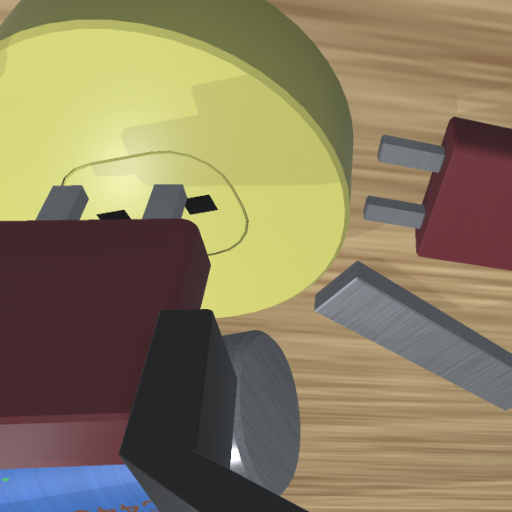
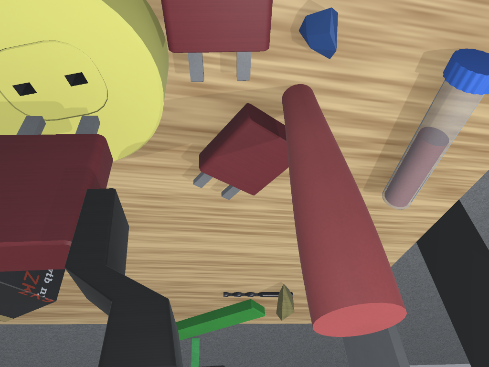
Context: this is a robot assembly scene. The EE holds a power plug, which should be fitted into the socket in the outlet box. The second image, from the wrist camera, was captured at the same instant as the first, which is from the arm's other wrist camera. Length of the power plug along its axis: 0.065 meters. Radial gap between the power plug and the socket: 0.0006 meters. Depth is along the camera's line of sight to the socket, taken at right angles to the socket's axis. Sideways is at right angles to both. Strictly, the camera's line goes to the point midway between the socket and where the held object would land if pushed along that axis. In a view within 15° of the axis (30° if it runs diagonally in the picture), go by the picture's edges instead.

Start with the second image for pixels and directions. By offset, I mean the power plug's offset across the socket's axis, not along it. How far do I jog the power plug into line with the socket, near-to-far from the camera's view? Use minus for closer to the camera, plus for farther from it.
-8.3 mm
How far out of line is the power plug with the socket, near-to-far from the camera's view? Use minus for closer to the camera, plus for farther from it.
+8.3 mm
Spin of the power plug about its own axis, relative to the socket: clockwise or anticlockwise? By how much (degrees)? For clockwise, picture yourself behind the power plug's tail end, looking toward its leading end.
12 degrees clockwise
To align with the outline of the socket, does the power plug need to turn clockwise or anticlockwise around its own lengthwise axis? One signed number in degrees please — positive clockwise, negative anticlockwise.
-12
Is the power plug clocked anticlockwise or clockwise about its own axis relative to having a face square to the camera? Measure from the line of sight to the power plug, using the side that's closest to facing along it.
anticlockwise
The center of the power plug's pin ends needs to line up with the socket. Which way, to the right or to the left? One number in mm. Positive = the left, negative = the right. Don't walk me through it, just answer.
+9.5
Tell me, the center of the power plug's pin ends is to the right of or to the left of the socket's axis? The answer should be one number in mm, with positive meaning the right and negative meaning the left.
+9.5
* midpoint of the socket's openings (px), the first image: (157, 212)
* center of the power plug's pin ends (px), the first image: (121, 190)
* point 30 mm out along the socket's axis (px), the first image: (126, 303)
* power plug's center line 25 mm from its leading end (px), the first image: (89, 269)
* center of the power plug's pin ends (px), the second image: (64, 118)
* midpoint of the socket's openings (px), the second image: (50, 84)
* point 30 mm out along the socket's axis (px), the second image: (25, 134)
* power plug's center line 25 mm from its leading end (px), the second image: (46, 162)
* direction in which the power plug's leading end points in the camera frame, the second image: [-0.07, -0.76, 0.65]
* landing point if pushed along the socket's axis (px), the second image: (68, 109)
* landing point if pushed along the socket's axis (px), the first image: (129, 172)
